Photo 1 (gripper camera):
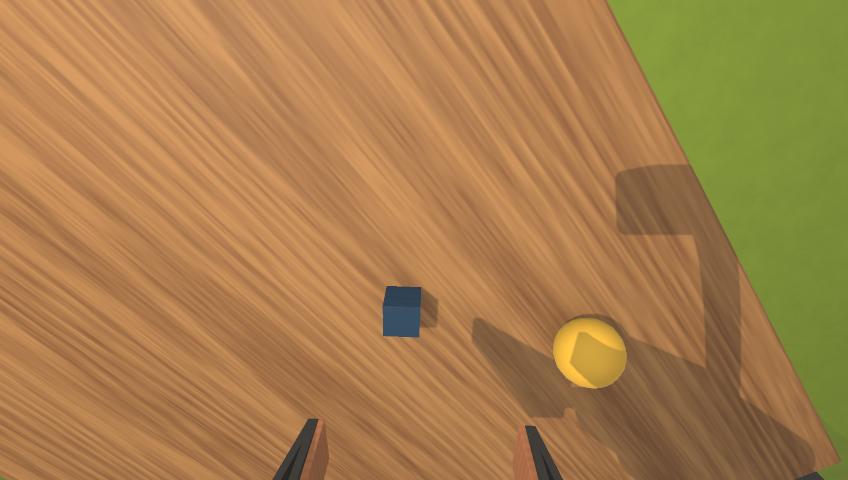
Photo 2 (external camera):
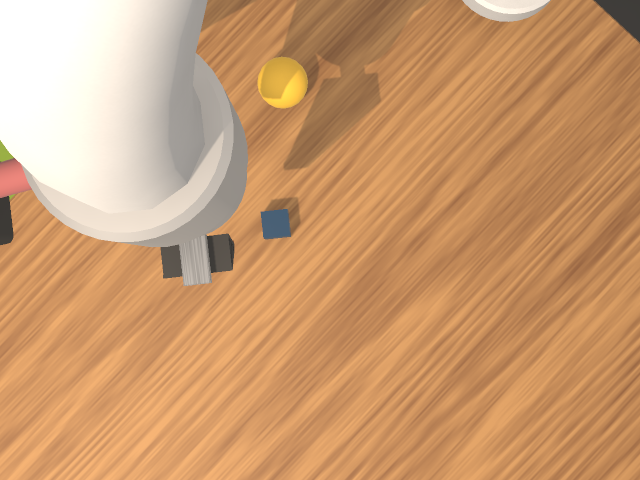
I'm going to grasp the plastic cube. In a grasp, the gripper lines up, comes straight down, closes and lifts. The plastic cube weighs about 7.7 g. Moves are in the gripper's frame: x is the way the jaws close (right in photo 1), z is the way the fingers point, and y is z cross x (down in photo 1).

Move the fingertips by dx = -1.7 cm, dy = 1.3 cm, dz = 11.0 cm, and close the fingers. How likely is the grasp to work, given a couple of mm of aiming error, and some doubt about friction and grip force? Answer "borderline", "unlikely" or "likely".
borderline

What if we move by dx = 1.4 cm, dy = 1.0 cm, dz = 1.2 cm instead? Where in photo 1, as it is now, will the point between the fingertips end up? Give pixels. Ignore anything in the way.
[464, 431]

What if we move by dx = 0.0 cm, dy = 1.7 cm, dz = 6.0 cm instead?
[423, 347]
